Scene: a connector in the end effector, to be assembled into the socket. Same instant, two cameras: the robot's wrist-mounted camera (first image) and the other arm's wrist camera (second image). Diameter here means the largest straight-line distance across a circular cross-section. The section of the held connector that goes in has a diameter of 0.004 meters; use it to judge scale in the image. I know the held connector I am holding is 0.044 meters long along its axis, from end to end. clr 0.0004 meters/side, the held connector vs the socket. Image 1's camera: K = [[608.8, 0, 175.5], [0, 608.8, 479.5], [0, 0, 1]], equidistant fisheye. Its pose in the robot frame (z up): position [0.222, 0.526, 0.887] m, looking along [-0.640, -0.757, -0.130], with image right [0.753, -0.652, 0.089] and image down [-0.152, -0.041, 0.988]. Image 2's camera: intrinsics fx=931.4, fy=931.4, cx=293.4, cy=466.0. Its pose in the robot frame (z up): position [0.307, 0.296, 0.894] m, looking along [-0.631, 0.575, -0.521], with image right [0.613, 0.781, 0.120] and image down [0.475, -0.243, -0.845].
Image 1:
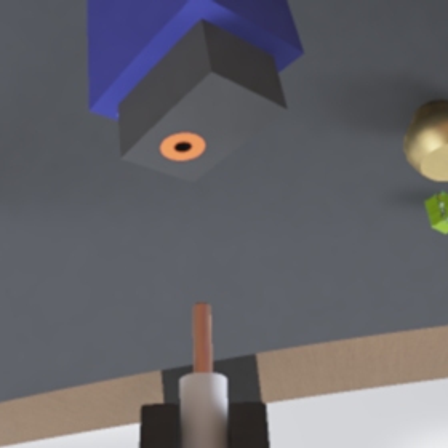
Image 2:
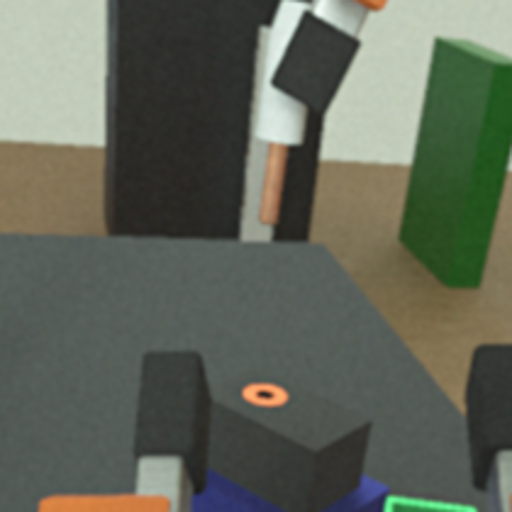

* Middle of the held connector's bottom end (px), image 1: (201, 304)
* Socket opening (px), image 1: (182, 146)
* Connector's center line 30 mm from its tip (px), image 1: (204, 434)
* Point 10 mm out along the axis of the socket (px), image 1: (186, 178)
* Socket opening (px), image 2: (265, 394)
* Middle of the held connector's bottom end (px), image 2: (266, 223)
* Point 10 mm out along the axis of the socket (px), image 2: (269, 357)
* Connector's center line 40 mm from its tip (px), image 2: (295, 26)
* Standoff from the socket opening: 42.4 mm
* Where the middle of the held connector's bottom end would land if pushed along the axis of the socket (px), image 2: (248, 393)
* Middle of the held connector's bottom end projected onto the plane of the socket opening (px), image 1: (183, 156)
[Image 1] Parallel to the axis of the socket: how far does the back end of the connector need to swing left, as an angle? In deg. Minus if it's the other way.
-5
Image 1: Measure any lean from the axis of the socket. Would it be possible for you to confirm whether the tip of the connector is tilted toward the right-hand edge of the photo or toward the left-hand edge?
It is tilted toward the right-hand edge.
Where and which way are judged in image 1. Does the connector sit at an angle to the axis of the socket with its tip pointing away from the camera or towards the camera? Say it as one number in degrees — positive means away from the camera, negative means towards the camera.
2
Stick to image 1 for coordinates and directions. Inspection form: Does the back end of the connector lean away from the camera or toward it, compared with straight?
The back end leans 2° toward the camera.
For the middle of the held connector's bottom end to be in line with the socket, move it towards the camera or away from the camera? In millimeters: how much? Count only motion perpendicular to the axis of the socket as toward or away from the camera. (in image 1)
Towards, 4.1 mm
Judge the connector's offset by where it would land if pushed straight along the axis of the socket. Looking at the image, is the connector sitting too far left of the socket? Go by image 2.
Yes
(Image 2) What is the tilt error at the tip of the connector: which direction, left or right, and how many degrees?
Left, 2°
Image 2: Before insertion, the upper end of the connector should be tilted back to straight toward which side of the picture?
Left
